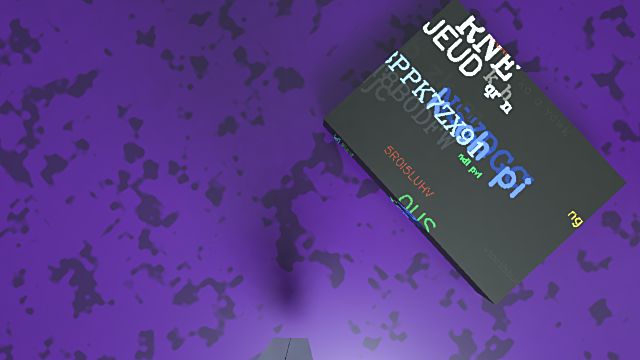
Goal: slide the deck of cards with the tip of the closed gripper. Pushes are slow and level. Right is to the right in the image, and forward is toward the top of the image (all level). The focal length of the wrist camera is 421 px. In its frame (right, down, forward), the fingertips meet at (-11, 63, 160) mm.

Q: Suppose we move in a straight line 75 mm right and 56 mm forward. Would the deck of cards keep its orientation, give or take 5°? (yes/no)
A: no
